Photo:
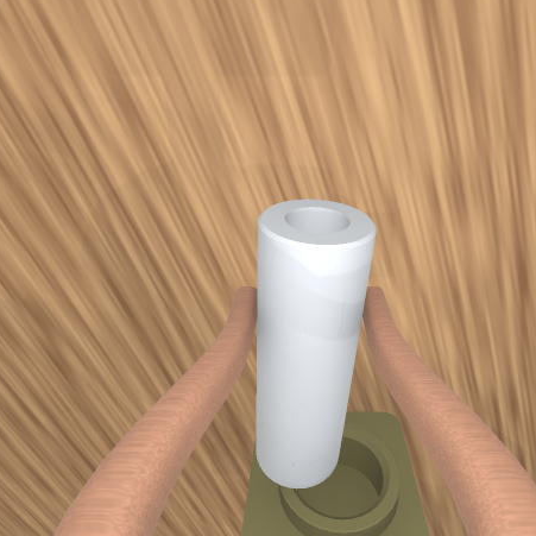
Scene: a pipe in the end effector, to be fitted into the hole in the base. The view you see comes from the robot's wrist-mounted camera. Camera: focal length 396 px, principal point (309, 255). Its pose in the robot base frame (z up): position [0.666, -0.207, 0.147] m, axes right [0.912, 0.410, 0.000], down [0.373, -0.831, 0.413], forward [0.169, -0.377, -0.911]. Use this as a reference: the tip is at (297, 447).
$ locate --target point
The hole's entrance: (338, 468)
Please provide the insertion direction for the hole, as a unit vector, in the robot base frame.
[0.41, -0.91, 0.00]
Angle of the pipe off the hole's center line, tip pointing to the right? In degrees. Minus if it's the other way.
-4
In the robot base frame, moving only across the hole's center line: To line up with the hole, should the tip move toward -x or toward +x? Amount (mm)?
13.0 mm +x
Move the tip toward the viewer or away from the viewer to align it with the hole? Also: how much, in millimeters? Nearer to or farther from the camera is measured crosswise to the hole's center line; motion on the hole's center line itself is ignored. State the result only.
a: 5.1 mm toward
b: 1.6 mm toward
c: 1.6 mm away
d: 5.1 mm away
a
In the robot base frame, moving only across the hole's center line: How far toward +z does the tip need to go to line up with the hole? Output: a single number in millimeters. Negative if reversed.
+5.6
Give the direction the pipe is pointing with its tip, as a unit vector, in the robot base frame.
[0.34, -0.94, -0.07]
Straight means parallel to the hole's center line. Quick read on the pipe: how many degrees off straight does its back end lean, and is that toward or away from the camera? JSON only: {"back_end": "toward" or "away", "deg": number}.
{"back_end": "toward", "deg": 4}
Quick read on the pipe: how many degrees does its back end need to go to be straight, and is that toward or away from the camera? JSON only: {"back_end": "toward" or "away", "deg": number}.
{"back_end": "away", "deg": 4}
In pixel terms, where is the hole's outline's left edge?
(294, 467)
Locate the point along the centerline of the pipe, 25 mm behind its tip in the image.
(302, 397)
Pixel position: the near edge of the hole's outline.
(340, 513)
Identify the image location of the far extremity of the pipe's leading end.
(300, 413)
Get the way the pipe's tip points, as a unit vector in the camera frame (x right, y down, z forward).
[-0.07, 0.88, 0.48]
